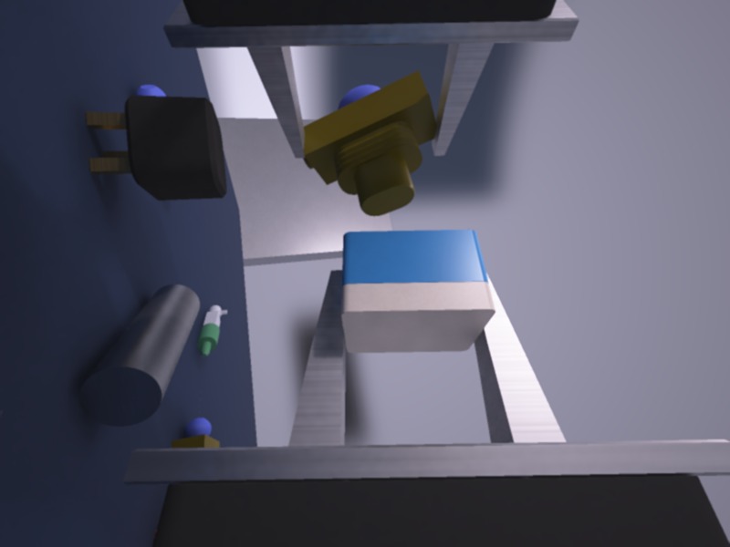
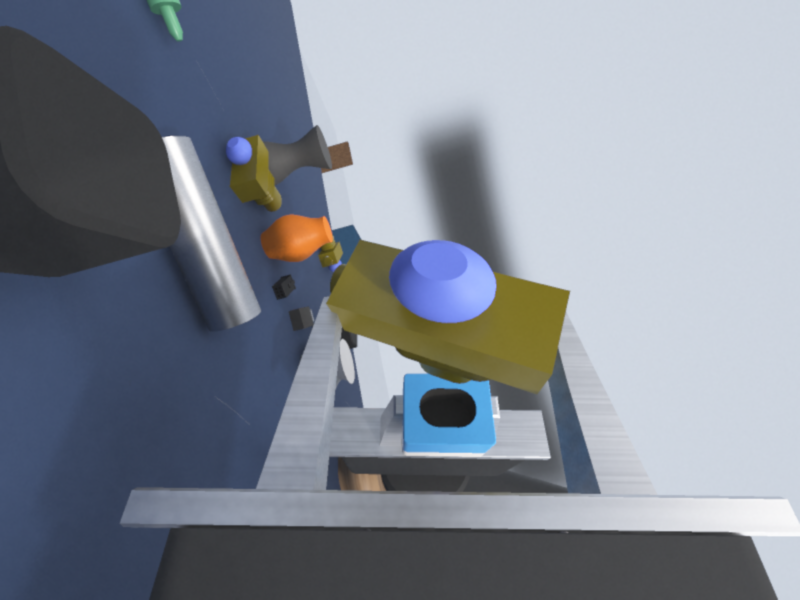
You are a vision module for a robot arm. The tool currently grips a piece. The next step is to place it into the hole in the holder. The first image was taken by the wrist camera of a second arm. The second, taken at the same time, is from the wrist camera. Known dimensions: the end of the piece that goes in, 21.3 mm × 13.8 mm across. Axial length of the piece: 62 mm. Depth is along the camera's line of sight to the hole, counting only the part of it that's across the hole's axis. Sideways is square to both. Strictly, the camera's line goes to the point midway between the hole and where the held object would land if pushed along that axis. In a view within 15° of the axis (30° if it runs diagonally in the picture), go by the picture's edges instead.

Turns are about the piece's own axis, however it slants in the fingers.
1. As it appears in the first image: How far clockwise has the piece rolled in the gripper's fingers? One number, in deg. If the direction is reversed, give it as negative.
-21

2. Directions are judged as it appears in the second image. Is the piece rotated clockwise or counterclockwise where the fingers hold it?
clockwise

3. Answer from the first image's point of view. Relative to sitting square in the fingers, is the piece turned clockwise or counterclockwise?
counterclockwise

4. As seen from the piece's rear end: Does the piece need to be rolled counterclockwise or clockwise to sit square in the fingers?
counterclockwise
